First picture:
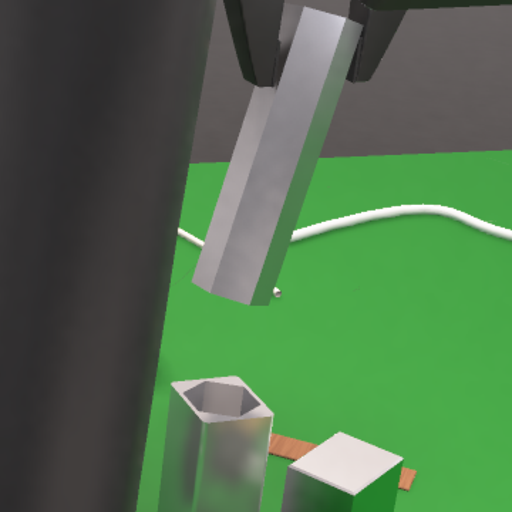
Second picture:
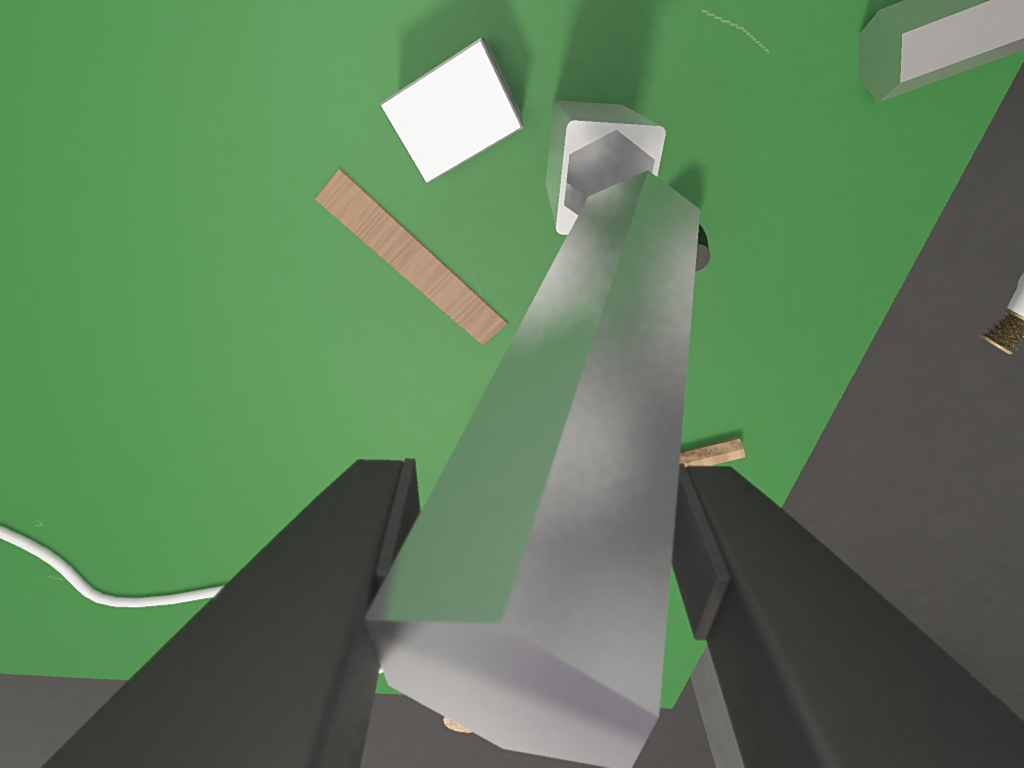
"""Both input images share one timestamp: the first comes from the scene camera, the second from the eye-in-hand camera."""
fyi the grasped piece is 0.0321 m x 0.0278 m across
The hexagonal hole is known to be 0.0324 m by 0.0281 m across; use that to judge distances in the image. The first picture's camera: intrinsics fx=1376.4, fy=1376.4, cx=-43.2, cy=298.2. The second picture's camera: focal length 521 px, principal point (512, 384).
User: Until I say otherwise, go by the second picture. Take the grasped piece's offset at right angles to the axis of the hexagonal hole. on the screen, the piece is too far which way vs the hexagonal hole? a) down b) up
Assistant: a
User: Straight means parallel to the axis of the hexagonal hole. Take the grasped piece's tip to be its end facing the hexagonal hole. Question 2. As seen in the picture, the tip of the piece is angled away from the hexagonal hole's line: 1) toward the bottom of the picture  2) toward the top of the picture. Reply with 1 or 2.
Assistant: 2
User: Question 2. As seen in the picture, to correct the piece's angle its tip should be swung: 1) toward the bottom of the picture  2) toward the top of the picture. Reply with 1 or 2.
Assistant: 1
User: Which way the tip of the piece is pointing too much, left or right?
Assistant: It points too much to the right.
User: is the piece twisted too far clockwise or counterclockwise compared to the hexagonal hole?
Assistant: counterclockwise
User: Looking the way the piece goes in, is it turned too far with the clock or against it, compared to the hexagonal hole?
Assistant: Against it
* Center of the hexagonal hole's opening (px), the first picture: (221, 398)
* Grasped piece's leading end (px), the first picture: (229, 293)
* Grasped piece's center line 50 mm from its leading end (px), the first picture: (269, 174)
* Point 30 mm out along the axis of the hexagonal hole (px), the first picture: (229, 333)
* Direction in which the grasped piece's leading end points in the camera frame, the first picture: [-0.27, 0.94, 0.20]
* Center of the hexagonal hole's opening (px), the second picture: (608, 183)
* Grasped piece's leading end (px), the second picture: (637, 233)
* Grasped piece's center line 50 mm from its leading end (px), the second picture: (606, 339)
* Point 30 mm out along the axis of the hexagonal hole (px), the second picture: (624, 206)
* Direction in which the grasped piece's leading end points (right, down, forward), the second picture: [0.29, -0.62, 0.73]
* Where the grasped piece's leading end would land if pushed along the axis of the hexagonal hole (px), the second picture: (609, 190)
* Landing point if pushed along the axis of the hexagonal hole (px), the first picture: (217, 396)
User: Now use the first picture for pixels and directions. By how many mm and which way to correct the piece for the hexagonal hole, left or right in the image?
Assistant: 1.9 mm right
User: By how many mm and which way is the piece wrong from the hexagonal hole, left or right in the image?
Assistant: 1.9 mm left
